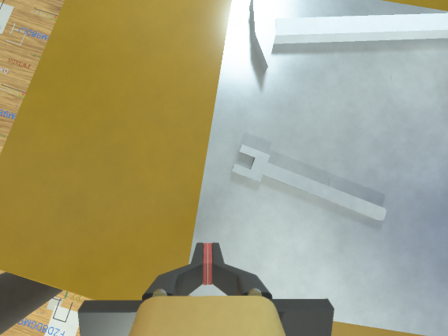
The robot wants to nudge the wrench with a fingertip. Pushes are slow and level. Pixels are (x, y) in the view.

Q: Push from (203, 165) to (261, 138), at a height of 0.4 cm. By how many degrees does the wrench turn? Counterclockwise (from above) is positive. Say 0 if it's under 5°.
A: -16
